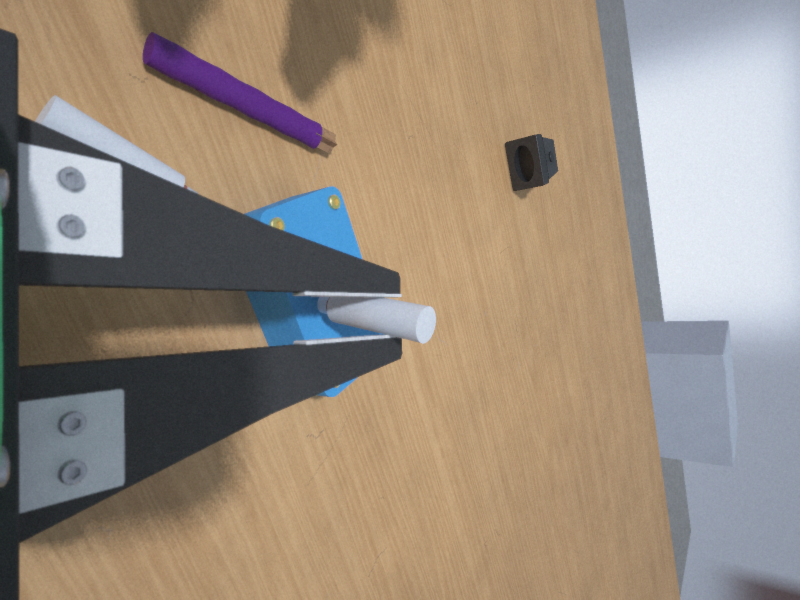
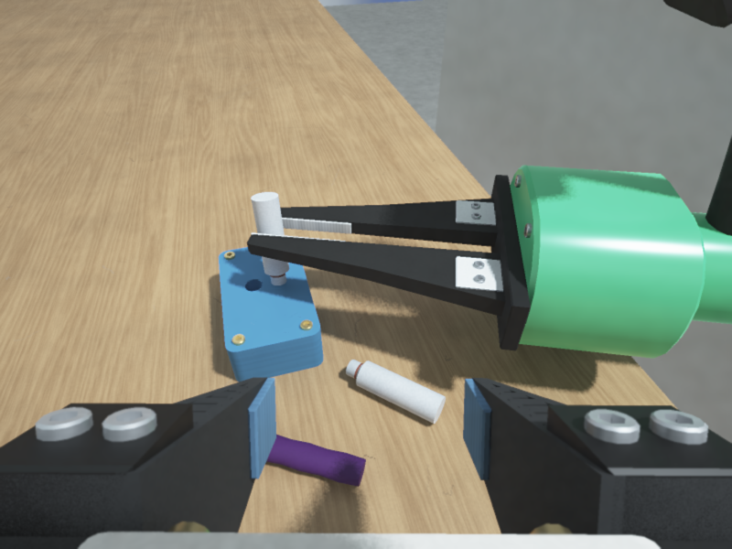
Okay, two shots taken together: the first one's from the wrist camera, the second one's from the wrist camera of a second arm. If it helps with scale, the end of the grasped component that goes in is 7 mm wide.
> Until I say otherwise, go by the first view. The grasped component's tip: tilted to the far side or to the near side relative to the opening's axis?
near side

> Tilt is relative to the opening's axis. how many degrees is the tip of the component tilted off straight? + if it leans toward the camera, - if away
+4°

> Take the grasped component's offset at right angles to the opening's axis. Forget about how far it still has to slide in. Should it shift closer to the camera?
No

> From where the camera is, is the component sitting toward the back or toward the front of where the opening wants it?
front

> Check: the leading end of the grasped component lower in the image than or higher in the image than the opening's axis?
lower

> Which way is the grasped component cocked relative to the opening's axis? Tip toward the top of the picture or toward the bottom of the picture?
up

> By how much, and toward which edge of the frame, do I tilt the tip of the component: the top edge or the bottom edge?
11° toward the bottom edge

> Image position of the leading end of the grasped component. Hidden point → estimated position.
(324, 302)

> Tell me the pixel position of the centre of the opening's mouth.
(345, 295)

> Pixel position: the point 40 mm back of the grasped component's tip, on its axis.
(423, 324)

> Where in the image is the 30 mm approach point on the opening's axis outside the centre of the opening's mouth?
(412, 290)

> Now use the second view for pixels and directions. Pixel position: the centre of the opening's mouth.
(253, 285)

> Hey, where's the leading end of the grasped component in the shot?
(279, 281)

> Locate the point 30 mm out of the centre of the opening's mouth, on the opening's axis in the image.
(241, 231)

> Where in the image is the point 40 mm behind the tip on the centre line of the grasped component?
(265, 198)

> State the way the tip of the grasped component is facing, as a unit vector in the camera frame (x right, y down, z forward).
[0.05, 0.87, 0.49]

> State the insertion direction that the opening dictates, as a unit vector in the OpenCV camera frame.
[0.01, 0.75, 0.66]

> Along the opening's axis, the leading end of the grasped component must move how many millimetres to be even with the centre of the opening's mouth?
0.8 mm

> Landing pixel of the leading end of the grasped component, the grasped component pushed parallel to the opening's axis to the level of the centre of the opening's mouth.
(279, 283)

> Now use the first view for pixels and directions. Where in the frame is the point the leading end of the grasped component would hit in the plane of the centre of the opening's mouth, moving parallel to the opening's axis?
(322, 303)
